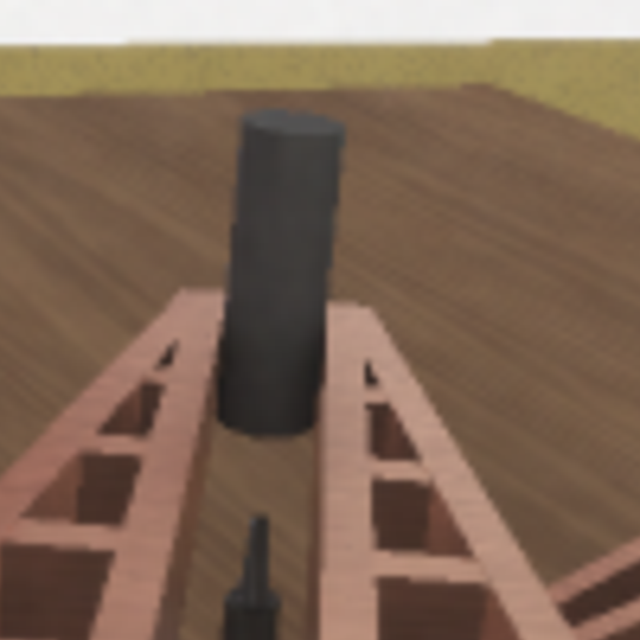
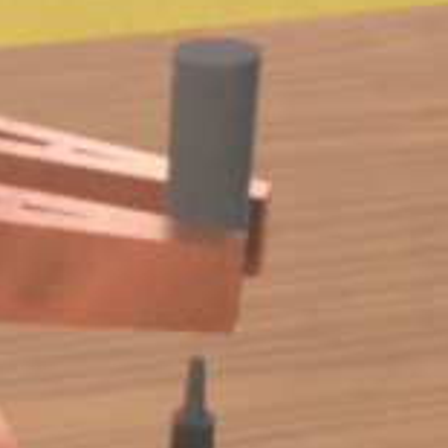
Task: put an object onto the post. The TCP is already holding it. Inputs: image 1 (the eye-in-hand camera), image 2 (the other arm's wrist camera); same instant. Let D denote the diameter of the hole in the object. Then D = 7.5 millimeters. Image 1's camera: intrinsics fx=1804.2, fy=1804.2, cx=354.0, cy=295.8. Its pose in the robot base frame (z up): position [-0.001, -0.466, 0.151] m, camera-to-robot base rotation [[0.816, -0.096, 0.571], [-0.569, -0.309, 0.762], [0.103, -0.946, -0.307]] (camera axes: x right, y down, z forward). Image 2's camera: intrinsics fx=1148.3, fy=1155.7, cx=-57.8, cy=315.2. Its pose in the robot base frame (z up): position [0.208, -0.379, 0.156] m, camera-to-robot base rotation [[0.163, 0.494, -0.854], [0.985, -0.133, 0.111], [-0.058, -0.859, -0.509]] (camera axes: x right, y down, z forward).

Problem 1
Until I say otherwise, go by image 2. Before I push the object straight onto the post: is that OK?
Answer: Yes. It's lined up and straight, so guide it straight on.
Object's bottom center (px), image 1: (265, 420)
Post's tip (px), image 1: (260, 517)
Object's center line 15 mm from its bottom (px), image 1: (279, 274)
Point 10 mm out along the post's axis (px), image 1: (269, 424)
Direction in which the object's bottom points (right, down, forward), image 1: [-0.10, 0.95, 0.31]
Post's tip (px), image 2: (197, 360)
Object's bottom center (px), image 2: (201, 287)
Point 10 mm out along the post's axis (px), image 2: (201, 292)
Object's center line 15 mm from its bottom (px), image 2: (208, 174)
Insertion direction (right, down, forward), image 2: [0.06, 0.86, 0.51]
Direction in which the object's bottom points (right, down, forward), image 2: [0.06, 0.86, 0.51]
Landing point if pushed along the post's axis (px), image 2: (197, 358)
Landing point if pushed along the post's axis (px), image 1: (256, 517)
